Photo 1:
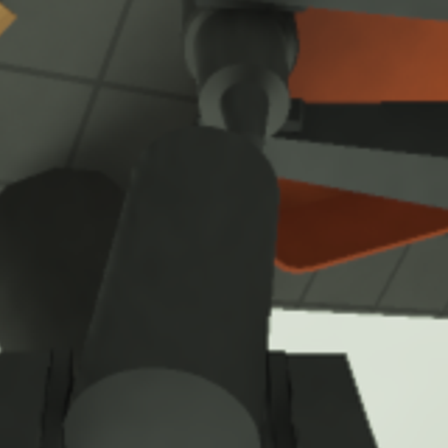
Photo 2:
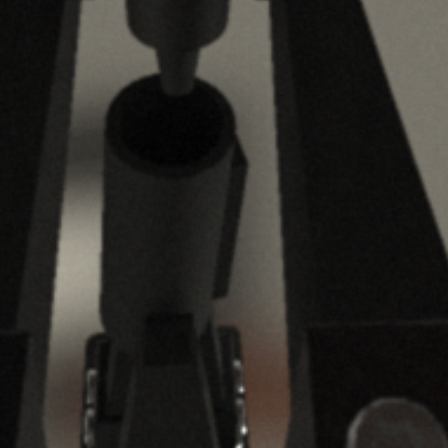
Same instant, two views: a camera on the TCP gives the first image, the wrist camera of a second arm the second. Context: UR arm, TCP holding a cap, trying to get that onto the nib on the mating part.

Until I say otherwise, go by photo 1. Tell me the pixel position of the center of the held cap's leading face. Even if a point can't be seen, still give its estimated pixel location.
[205, 192]
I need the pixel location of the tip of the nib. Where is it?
[248, 145]
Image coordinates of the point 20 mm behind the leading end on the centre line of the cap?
[188, 290]
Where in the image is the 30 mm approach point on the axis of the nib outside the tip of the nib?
[260, 296]
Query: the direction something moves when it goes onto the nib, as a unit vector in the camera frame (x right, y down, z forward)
[-0.08, -0.63, 0.77]
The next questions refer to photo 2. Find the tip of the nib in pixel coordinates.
[177, 84]
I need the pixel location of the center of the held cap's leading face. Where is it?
[171, 121]
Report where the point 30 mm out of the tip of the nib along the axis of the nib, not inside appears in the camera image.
[177, 249]
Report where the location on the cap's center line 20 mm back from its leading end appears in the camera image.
[163, 212]
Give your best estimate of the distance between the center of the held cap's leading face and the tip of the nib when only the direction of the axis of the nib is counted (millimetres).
12
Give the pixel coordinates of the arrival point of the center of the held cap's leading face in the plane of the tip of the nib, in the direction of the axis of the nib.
[171, 53]
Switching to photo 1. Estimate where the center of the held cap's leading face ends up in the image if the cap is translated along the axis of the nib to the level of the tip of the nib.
[203, 139]
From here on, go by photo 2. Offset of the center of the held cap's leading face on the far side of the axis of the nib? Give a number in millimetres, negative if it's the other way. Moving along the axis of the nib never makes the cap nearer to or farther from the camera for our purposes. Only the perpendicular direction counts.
+5
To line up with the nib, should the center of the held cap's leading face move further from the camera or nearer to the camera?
Nearer
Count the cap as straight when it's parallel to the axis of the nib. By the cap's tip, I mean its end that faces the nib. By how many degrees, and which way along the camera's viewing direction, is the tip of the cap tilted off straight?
6° toward the camera
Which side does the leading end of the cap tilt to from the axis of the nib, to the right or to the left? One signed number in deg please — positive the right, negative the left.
+3
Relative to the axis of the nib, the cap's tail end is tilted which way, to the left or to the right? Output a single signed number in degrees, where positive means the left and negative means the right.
+3
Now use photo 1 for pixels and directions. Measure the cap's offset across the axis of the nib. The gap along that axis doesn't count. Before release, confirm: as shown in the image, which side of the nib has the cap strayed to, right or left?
Left
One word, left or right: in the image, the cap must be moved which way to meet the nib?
right
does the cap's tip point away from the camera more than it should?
yes
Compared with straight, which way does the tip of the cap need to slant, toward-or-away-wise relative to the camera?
Toward the camera
